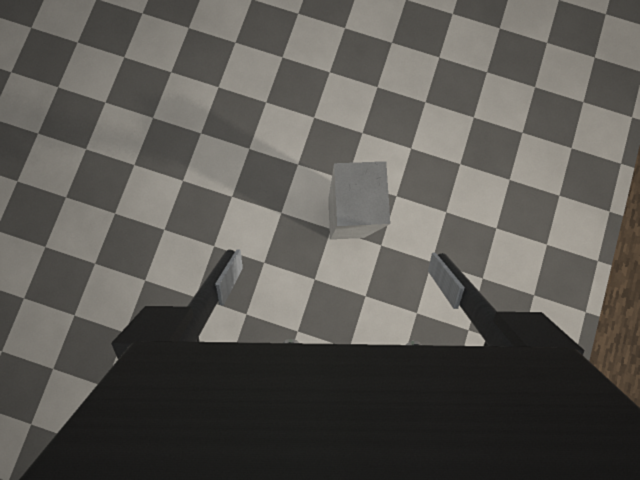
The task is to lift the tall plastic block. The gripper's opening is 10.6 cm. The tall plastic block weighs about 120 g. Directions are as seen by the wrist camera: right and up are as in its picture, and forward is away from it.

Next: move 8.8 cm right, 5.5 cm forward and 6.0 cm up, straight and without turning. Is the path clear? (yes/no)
no

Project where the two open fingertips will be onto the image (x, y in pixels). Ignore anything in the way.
(377, 175) and (514, 178)
